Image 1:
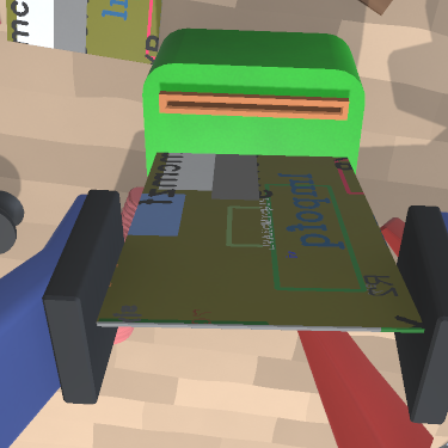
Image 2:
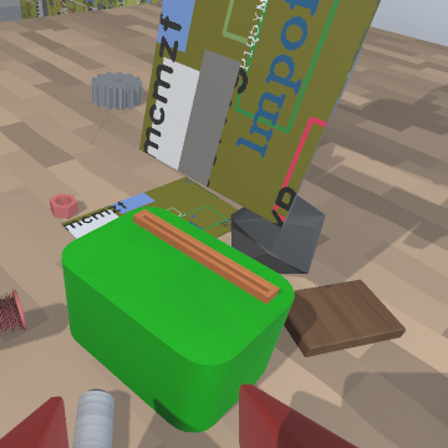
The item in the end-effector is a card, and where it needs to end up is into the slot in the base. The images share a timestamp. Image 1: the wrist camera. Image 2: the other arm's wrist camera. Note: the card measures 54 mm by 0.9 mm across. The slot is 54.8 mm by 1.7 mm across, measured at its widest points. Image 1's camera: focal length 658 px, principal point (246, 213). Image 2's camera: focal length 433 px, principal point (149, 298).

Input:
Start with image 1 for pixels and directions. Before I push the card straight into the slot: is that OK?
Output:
Not yet. Swing the card's tail end 8 degrees away from the camera, pivoting on its leading end. Move the card 3.8 mm toward the camera. Then slide it straight in.
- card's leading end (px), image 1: (252, 156)
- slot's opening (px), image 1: (253, 107)
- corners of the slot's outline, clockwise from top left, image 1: (168, 101), (339, 108), (338, 113), (168, 106)
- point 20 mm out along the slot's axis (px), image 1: (252, 134)
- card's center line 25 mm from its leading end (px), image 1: (254, 189)
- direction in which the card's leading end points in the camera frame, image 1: [-0.01, -0.41, 0.91]
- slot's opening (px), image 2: (200, 248)
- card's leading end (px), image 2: (204, 184)
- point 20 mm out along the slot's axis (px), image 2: (208, 197)
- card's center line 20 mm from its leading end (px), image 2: (223, 115)
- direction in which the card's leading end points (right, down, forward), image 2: [-0.17, 0.75, 0.64]
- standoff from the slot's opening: 26.0 mm
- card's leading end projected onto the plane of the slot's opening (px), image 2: (193, 253)
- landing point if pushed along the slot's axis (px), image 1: (254, 118)
